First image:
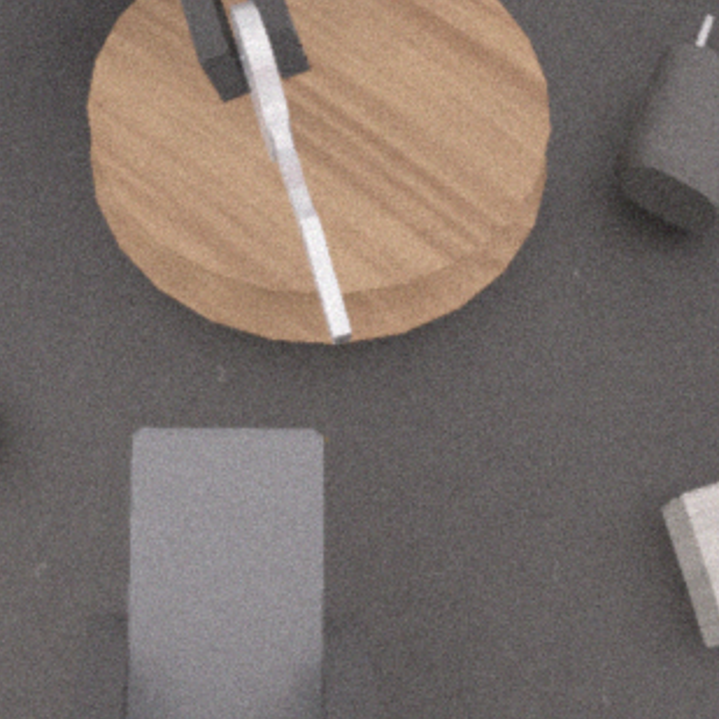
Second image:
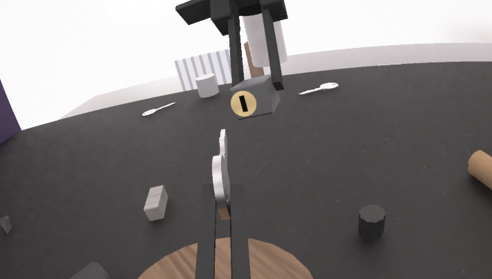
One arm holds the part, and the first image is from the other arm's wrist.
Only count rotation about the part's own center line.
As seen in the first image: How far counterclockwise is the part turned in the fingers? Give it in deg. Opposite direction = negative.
-11.2
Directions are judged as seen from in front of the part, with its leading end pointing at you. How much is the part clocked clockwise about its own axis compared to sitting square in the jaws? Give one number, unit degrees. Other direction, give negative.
11.2
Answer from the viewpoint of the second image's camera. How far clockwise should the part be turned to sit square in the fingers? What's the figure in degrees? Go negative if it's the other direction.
11.2
